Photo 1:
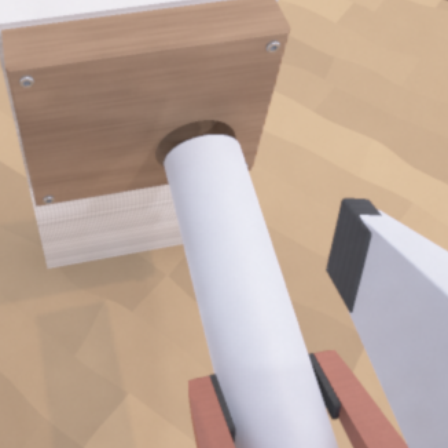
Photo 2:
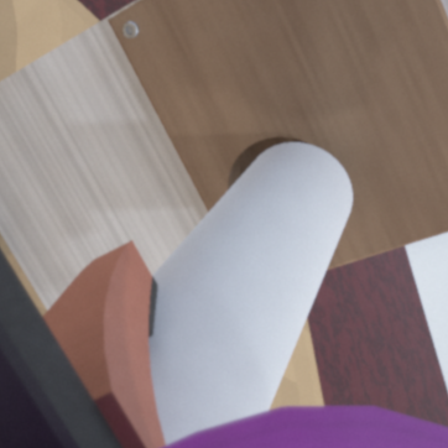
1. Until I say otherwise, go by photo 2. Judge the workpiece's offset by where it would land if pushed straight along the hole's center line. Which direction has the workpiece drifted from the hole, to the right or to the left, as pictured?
It has drifted to the right.

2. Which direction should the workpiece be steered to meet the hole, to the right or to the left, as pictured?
It should be steered to the left.

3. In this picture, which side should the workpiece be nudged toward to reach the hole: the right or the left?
It should be nudged toward the left.

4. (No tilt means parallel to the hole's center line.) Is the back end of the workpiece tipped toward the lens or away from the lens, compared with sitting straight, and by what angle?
Away from the lens, 3°

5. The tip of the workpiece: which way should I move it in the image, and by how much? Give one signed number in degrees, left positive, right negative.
4°

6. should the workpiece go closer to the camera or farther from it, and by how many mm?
farther from the camera, 5 mm

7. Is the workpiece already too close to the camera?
Yes
